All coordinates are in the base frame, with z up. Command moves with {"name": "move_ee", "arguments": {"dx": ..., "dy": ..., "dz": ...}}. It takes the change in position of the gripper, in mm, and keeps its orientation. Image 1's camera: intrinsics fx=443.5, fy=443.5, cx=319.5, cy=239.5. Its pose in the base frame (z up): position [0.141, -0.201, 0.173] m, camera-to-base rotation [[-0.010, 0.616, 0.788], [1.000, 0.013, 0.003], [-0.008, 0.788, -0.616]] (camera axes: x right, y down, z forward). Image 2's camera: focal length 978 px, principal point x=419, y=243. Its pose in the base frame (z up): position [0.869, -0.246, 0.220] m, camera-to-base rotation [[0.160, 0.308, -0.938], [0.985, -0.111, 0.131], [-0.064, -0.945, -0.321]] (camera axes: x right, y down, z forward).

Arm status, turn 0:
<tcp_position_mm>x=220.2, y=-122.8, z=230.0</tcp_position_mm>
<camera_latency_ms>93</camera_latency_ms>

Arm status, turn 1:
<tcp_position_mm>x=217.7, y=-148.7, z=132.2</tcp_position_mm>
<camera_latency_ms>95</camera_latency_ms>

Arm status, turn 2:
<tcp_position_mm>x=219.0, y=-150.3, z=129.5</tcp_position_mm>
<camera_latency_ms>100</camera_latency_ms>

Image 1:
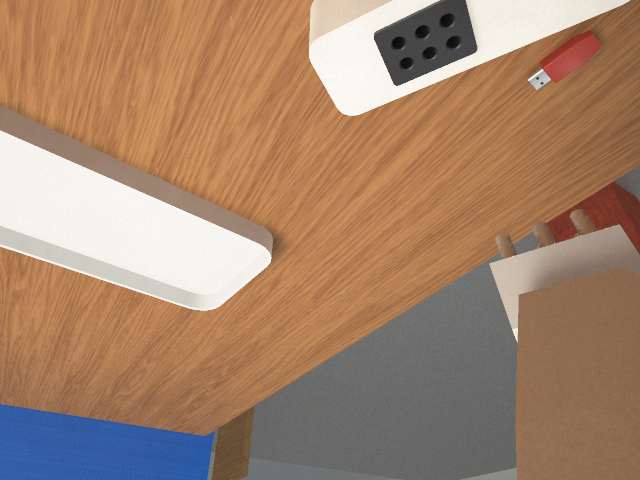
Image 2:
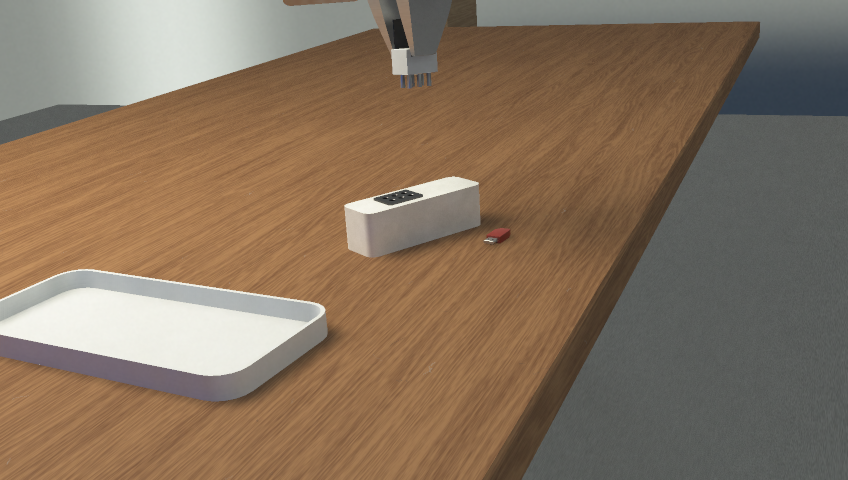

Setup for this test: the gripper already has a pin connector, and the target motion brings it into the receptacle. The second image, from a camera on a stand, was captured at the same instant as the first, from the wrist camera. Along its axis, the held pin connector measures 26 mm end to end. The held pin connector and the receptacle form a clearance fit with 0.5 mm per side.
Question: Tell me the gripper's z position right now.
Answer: 129.5 mm

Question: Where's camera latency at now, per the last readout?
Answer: 100 ms

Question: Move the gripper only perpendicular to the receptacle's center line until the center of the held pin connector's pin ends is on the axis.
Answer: {"name": "move_ee", "arguments": {"dx": -5.2, "dy": -16.9, "dz": 0.0}}
